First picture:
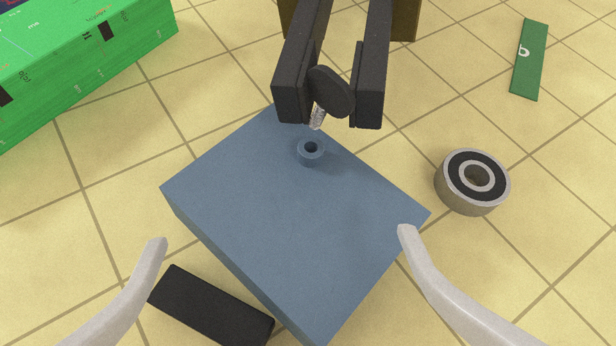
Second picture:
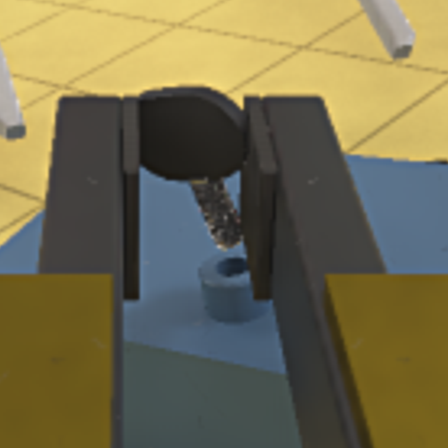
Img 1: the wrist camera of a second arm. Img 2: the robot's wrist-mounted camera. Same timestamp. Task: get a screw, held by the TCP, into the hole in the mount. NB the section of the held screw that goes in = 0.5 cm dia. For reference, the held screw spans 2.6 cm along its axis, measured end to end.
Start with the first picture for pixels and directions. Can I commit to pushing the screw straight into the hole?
No. Swing the screw's upper end 12° left, pivoting on its leading end. Move the screw 5.0 mm closer to the camera. Then push it straight in.
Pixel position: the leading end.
[313, 124]
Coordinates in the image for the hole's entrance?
[311, 147]
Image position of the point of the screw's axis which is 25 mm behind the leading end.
[335, 80]
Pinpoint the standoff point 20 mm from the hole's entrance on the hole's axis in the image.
[315, 113]
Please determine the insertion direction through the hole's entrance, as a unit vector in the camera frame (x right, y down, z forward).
[-0.07, 0.52, 0.85]
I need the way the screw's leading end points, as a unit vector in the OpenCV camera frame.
[-0.27, 0.47, 0.84]
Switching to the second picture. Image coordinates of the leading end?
[231, 240]
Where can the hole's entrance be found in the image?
[232, 266]
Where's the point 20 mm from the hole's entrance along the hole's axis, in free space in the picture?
[213, 153]
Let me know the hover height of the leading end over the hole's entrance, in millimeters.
7.7 mm
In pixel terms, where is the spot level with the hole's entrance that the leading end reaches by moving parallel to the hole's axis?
[238, 283]
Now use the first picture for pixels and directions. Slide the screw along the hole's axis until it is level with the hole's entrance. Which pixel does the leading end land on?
[312, 137]
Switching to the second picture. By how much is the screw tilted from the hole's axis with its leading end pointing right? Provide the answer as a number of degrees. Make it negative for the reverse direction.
12
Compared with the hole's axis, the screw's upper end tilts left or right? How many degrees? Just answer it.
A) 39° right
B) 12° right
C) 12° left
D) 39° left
C
